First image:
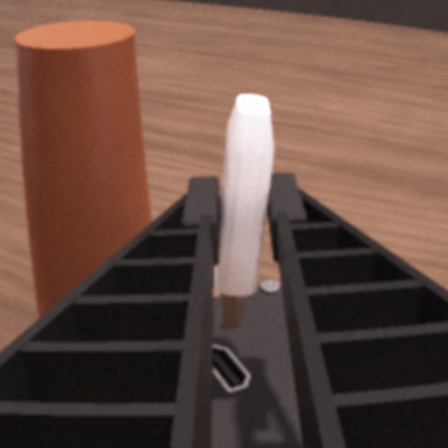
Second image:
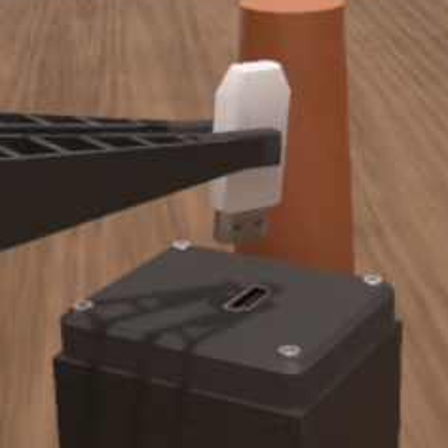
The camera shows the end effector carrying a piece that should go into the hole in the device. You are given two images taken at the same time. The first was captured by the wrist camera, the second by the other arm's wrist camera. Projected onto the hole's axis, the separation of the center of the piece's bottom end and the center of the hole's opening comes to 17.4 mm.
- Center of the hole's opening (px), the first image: (225, 366)
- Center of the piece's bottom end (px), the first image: (231, 310)
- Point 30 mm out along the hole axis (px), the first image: (223, 250)
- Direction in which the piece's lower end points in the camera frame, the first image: [-0.12, 0.95, 0.30]
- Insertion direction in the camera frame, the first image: [-0.03, 0.93, 0.36]
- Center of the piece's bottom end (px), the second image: (241, 237)
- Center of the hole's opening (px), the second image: (249, 298)
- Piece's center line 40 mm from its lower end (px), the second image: (254, 80)
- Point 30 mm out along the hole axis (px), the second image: (247, 184)
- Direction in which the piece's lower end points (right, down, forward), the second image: [-0.09, 0.92, 0.39]
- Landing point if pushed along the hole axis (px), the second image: (243, 302)
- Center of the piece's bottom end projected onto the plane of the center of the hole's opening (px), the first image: (232, 374)
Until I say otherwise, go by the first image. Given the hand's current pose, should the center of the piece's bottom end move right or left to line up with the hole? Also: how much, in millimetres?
Left, 1.4 mm
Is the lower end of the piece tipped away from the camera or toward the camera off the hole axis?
Toward
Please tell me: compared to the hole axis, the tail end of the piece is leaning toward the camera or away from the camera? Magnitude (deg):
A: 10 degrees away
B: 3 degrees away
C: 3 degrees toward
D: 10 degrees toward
B
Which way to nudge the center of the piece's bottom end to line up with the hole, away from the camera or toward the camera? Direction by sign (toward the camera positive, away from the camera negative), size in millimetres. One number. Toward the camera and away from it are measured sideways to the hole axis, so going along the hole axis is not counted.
-2.9
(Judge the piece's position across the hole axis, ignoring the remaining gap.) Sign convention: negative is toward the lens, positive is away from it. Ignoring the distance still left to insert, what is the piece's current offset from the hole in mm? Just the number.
-2.9
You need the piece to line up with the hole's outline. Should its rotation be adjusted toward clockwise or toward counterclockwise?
It should be adjusted toward counterclockwise.
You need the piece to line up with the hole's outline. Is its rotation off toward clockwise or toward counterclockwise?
It's off toward clockwise.
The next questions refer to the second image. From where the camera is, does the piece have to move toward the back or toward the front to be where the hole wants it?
back
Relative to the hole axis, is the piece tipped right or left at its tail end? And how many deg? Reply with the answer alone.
Right, 5 degrees
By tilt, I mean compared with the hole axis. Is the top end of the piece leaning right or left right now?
Right
